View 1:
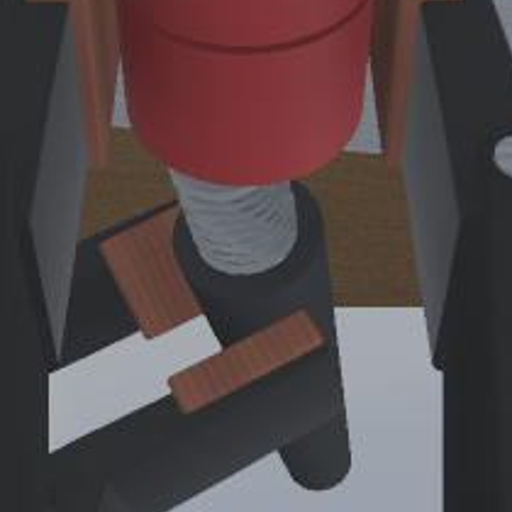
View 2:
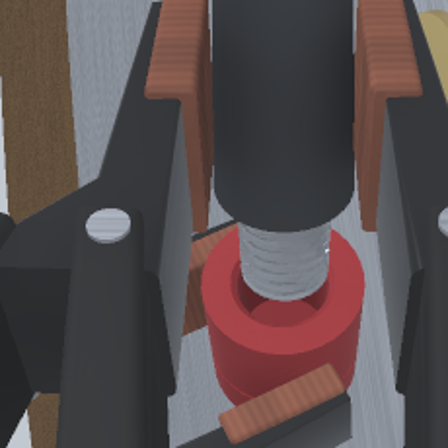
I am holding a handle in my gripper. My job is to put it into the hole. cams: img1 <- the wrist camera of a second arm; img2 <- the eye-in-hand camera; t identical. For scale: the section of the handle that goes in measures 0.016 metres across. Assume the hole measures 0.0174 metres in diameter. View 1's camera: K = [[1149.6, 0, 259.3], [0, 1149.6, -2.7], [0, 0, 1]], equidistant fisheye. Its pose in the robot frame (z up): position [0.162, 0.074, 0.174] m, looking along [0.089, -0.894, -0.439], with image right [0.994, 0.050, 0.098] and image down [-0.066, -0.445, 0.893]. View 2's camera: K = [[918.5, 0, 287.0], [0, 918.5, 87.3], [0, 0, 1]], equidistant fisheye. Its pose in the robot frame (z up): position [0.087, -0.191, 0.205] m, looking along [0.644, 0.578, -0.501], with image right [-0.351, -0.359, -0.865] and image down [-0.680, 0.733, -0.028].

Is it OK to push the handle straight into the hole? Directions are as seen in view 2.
Not yet. Tilt the handle's back end 11° toward the viewer, pivoting on its tip. Move the handle 3.2 mm away from the viewer. Then guide it straight in.
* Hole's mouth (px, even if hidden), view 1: [244, 95]
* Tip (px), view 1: [221, 149]
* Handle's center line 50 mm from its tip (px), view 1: [275, 322]
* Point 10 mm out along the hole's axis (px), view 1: [244, 147]
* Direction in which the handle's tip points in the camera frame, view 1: [-0.15, -0.69, -0.71]
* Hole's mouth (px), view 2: [282, 281]
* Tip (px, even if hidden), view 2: [284, 269]
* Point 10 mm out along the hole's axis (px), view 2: [282, 252]
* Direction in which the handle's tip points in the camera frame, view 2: [0.00, 0.81, 0.59]
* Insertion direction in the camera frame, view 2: [0.01, 0.68, 0.73]
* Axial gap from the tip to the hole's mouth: 9.3 mm
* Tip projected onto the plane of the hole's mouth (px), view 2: [285, 296]
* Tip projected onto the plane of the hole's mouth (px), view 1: [220, 101]

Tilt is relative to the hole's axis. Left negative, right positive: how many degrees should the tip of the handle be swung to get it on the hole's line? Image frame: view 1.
9°

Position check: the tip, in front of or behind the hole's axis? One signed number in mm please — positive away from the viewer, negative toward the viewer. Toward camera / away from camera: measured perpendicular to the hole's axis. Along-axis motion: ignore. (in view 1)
-0.9

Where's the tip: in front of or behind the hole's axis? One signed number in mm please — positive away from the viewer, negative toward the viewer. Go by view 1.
-0.9
